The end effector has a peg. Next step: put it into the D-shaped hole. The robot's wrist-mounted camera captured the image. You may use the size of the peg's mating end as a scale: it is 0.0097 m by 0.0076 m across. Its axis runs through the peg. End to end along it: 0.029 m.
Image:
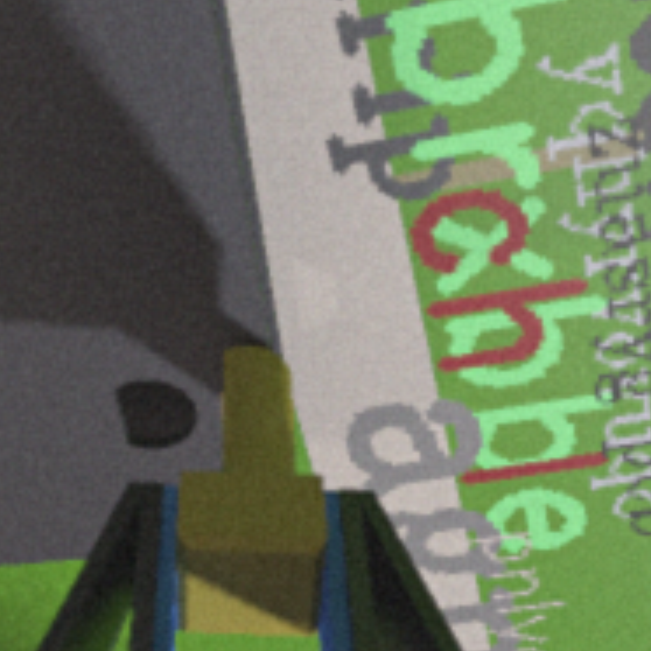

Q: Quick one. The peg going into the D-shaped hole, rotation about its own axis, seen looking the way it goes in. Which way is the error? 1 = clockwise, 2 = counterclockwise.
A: 1

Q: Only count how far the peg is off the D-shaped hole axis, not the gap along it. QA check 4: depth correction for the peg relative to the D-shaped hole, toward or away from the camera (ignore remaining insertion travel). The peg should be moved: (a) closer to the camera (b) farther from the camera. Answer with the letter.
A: b

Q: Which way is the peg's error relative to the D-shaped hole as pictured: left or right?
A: Right

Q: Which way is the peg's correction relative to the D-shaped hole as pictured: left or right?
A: Left
